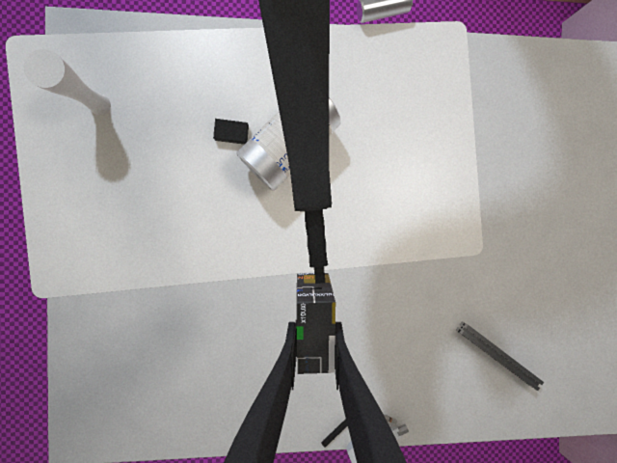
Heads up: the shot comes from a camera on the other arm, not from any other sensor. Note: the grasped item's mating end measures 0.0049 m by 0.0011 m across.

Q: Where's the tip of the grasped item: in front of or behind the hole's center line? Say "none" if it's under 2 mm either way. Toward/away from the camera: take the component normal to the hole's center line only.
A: none

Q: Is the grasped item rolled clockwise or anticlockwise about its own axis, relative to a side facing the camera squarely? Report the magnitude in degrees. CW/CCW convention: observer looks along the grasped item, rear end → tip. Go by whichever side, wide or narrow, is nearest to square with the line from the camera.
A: Hard to tell from this view: probably between 29° clockwise and 17° anticlockwise. I'd look again from closer, or from another side.

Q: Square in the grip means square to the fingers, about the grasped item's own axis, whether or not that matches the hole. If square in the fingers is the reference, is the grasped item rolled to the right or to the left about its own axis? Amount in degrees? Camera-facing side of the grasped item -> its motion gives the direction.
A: Unclear from this view: somewhere between 17° left and 29° right. I'd look again from closer, or from another side.

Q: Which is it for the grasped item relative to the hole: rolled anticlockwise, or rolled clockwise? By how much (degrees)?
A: Unclear from this view: somewhere between 38° clockwise and 9° anticlockwise. A closer look or another angle would help.

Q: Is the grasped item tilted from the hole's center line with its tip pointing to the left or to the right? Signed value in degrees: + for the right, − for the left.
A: 5

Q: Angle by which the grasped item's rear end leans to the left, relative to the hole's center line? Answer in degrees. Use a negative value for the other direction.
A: 5
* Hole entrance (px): (316, 288)
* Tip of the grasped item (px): (320, 282)
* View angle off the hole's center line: 65°
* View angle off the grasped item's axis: 66°
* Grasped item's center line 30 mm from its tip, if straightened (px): (320, 222)
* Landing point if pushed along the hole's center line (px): (320, 288)
